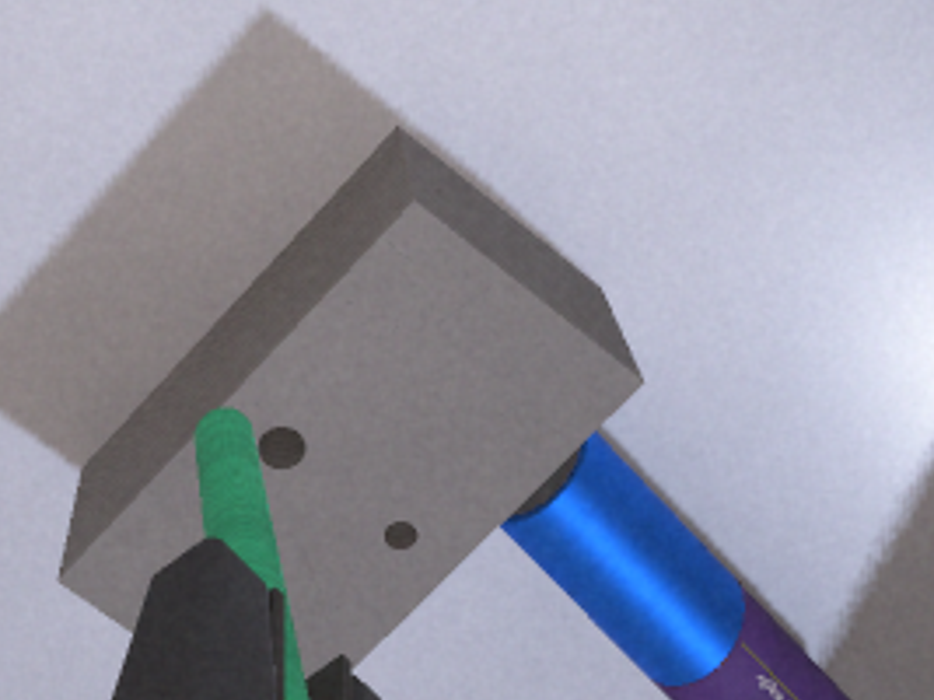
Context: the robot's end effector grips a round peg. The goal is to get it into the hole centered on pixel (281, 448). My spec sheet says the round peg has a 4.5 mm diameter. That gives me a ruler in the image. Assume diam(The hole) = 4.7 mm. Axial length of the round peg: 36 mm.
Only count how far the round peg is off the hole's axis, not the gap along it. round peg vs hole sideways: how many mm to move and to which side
5.0 mm, right
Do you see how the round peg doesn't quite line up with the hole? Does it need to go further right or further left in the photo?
It needs to go further right.
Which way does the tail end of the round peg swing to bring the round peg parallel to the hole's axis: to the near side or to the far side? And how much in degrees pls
12 deg to the far side
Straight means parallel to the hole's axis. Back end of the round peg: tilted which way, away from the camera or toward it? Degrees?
Toward the camera, 12°
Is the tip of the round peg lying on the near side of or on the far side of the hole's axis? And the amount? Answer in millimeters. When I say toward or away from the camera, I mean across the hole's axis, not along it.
19.0 mm to the near side
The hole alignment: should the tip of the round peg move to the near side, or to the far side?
Far side
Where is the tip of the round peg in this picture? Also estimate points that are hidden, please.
[223, 433]
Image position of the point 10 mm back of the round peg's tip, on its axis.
[233, 495]
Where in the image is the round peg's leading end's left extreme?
[200, 434]
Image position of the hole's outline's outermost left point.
[257, 447]
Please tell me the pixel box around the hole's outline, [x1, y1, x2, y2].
[257, 426, 306, 469]
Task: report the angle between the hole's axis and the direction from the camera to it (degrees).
35
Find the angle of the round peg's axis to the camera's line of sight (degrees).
23
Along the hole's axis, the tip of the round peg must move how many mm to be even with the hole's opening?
25.1 mm
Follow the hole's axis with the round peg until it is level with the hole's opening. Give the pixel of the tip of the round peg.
[233, 268]
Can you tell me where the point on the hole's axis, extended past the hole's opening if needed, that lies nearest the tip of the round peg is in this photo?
[283, 646]
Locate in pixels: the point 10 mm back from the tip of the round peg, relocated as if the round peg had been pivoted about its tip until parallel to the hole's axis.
[218, 523]
